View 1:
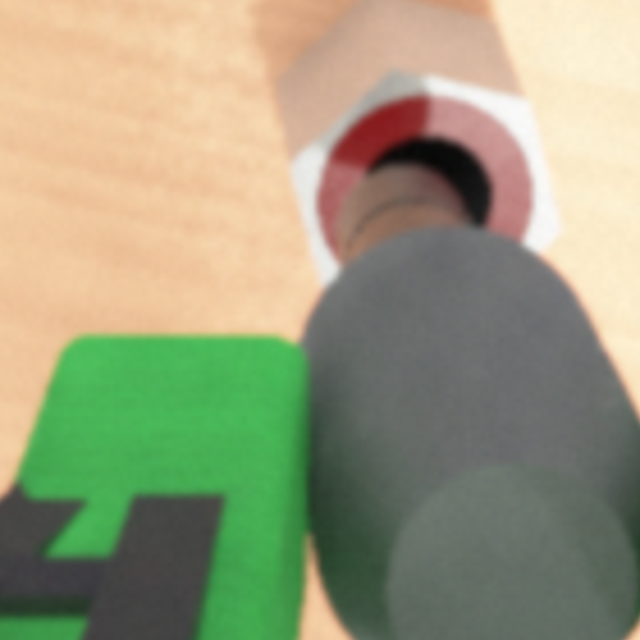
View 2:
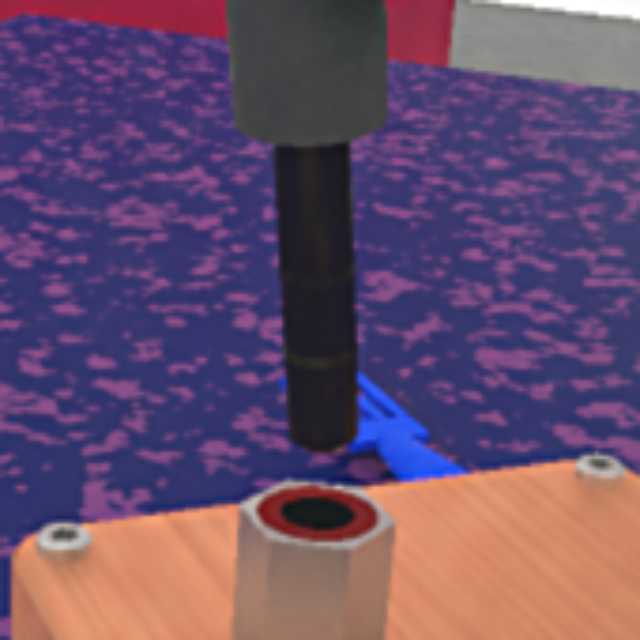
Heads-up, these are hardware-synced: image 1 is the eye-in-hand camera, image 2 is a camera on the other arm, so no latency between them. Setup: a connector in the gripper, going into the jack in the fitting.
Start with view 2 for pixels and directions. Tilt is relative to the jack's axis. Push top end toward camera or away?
away

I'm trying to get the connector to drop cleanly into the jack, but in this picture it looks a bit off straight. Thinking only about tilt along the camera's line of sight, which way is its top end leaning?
Toward the camera

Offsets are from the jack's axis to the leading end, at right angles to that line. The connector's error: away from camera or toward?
Toward the camera.

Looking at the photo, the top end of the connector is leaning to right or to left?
left

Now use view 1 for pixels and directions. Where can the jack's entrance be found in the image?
[426, 199]

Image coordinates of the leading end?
[401, 227]

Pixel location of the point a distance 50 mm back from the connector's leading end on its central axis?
[492, 524]

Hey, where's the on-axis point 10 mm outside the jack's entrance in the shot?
[446, 272]

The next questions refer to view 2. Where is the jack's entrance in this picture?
[317, 513]

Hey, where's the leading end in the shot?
[324, 440]

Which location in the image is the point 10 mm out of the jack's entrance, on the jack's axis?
[325, 412]

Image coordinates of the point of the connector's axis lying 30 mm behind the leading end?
[310, 117]

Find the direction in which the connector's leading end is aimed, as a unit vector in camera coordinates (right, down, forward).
[0.04, 0.87, 0.49]

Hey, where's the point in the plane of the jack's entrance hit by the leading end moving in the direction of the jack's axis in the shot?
[317, 526]

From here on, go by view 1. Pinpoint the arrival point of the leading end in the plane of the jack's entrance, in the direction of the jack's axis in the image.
[386, 167]
